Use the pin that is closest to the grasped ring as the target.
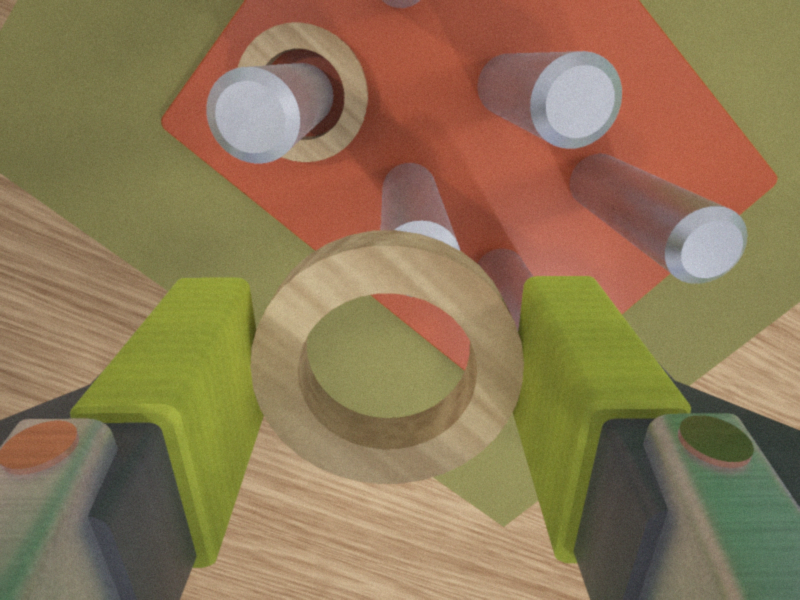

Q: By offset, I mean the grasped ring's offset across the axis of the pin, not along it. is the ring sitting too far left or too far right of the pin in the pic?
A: too far left

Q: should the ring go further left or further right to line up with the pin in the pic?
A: further right

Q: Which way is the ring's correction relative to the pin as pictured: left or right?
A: Right

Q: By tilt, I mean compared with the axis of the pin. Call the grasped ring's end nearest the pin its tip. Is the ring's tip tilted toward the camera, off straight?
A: No.

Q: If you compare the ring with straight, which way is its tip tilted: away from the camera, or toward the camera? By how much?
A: Away from the camera, 2 degrees

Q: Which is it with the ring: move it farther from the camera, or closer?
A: Move it closer to the camera, 1.2 mm.
